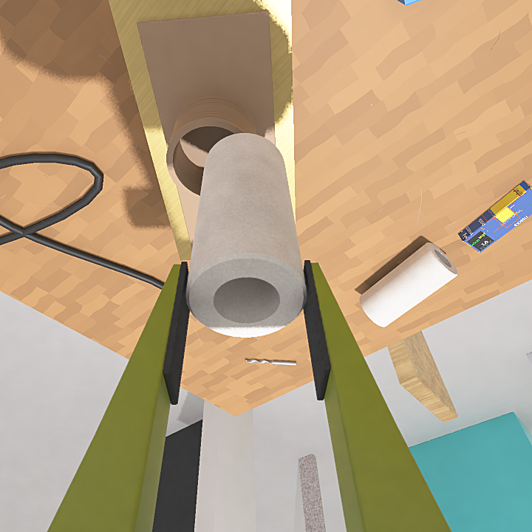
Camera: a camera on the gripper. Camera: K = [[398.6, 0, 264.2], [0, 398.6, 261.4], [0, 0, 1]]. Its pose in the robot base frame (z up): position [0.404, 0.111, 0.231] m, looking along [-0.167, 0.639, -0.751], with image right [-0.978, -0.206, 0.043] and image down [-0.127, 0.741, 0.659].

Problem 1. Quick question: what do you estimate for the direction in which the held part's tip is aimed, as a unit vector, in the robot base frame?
[0.00, 0.00, -1.00]

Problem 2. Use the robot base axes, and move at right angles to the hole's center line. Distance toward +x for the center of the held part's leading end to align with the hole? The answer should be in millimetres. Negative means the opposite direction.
14.5

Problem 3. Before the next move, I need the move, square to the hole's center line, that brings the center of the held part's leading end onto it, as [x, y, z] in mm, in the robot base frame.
[14.5, 4.7, 0.0]

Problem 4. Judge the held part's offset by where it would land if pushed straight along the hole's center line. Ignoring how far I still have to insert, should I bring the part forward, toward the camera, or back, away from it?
I should bring it back.

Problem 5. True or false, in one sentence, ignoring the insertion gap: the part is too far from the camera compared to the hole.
False, it is not too far from the camera.

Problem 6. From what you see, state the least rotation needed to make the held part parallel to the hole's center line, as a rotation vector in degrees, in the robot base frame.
[0, 0, 0]

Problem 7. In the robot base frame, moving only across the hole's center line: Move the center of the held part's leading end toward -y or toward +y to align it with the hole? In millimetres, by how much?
+y, 4.7 mm

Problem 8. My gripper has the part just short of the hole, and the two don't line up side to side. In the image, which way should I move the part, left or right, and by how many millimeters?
Left, 14.9 mm

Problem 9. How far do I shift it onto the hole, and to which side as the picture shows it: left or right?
14.9 mm to the left
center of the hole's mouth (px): [212, 164]
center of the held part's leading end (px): [245, 172]
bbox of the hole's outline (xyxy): [172, 126, 252, 198]
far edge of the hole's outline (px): [212, 198]
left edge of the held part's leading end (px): [204, 168]
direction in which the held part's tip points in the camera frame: [-0.04, -0.66, 0.75]
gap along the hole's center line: 10.8 mm
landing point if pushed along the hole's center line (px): [245, 160]
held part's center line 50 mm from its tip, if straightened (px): [246, 241]
